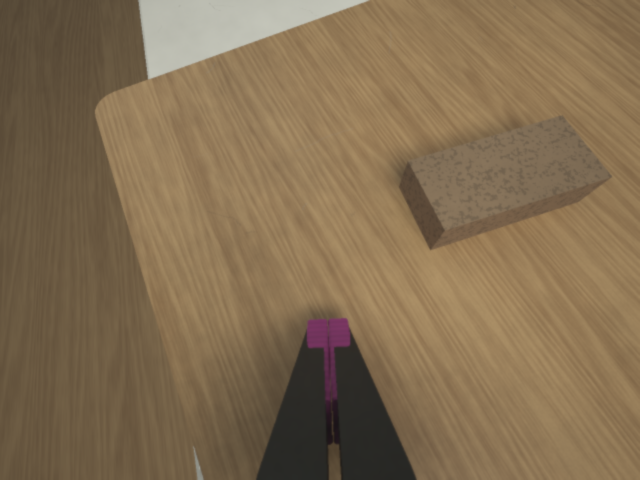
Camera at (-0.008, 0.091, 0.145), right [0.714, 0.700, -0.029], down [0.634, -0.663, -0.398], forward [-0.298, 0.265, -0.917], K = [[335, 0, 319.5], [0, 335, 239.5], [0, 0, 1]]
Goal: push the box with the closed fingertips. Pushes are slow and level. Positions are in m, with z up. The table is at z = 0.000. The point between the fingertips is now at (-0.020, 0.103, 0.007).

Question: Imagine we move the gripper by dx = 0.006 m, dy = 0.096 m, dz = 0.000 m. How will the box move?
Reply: It slides along with almost no turn.

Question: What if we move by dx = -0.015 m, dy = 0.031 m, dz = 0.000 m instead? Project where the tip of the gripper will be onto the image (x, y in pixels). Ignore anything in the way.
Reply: (352, 260)

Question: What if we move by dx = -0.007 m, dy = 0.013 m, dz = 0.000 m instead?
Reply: (337, 302)

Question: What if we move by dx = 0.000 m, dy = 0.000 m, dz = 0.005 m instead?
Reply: (328, 336)

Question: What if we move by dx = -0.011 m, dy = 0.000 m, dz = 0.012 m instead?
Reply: (307, 312)

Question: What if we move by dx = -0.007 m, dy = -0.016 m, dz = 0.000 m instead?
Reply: (287, 354)
